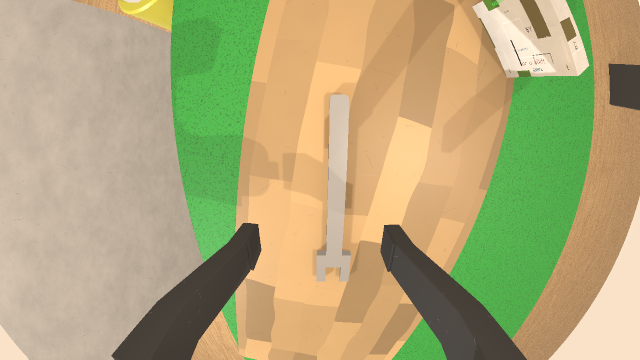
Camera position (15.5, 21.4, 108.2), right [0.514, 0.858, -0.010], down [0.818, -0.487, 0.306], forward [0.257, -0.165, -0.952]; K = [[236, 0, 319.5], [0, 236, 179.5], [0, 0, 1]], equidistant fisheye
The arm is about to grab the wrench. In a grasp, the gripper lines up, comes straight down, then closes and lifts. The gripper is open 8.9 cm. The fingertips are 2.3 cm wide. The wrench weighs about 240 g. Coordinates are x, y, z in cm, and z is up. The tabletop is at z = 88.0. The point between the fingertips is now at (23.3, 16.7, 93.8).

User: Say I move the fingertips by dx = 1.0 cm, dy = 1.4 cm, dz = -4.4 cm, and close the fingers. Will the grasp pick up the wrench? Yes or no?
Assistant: No

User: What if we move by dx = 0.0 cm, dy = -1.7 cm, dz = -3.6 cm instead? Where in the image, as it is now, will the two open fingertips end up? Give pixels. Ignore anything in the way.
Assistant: (254, 224) and (355, 226)

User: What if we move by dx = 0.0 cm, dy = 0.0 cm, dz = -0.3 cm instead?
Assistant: (261, 235) and (381, 236)

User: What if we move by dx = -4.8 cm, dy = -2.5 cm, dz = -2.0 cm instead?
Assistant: (208, 190) and (319, 192)

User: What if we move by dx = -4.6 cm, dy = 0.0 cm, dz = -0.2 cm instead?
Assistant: (223, 185) and (352, 186)

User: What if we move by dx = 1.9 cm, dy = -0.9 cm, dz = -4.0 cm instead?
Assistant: (274, 234) and (371, 235)

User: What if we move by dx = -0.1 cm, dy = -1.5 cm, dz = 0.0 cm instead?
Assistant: (244, 243) and (363, 246)

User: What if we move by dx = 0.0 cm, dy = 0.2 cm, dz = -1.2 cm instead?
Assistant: (265, 228) and (380, 229)

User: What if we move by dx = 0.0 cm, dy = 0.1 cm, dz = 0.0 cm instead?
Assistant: (260, 237) and (382, 238)
